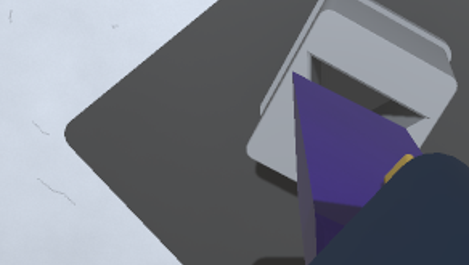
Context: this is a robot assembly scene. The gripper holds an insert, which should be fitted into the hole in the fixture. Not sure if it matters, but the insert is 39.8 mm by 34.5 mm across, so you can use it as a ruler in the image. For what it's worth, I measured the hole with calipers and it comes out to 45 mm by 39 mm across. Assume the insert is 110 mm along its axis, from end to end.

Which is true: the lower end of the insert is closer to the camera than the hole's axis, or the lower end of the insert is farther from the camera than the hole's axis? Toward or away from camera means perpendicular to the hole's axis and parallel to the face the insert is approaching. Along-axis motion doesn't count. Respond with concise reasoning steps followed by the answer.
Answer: Tip at (332, 131), hole at (349, 119)
Gap along the axis ≈ 24.2 mm
Pushed straight in, it lands at (336, 106)
Its miss has a component of 10.4 px closer to the camera
Scale that way ≈ 2.75 px/mm
Offset = 10.4 / 2.75 = 3.8 mm
=> Closer
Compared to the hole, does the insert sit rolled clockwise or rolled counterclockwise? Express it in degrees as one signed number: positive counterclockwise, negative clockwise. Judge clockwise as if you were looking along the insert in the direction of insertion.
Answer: 0
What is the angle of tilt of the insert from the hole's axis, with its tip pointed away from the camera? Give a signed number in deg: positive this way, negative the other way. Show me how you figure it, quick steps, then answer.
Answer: If it were straight, the insert would be seen about 21° from end-on
It's seen about 17° from end-on
Its rear end leans 21 - 17 = 4° closer to the camera, so its tip points farther from the camera
=> +4
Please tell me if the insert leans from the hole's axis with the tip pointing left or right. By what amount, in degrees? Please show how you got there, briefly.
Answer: Tip at (332, 131)
50 mm back along its center line: (350, 190)
If it were straight, that would be at (318, 203)
The difference has a component of 28.8 px right
At about 4.13 px/mm, that's 28.8 / 4.13 = 7.0 mm
Its rear end leans asin(7.0 / 50) = 8° that way, so its tip points left
=> Left, 8°
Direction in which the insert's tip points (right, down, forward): [-0.12, -0.23, 0.97]
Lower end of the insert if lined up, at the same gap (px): (346, 145)
